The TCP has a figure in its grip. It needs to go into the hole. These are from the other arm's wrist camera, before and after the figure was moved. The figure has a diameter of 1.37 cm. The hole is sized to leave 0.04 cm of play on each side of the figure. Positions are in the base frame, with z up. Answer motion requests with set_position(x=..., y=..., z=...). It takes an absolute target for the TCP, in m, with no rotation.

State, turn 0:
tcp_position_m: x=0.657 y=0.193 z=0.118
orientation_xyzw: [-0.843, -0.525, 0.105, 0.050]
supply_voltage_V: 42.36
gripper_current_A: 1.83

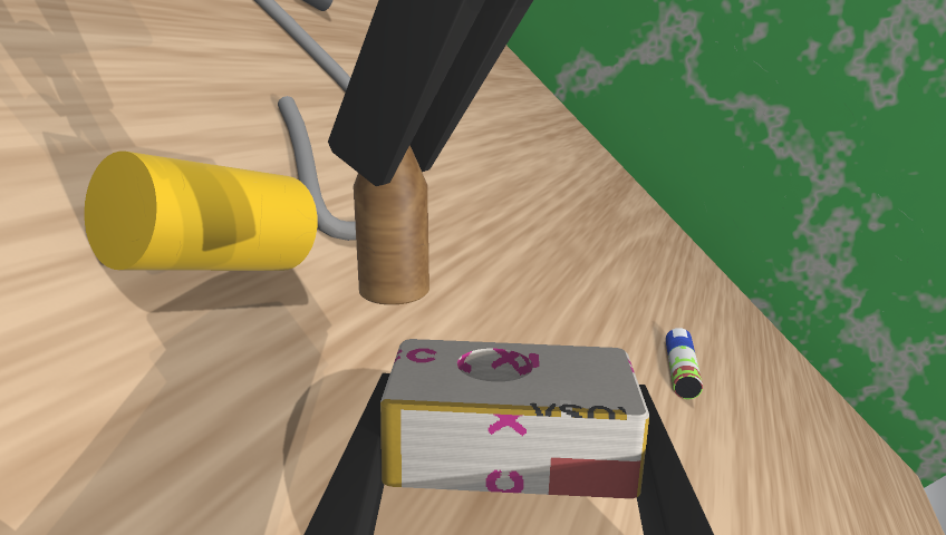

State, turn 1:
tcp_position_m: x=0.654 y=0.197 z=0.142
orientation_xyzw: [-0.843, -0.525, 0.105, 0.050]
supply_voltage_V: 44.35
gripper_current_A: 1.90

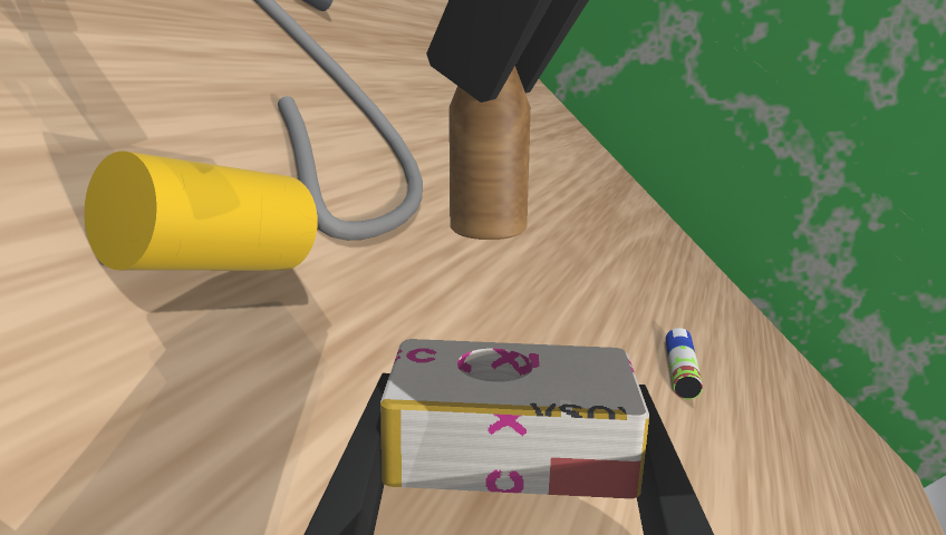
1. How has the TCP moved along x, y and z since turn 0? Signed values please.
x=-0.003 y=0.004 z=0.024
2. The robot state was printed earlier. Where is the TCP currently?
x=0.654 y=0.197 z=0.142
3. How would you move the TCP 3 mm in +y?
set_position(x=0.654, y=0.200, z=0.142)
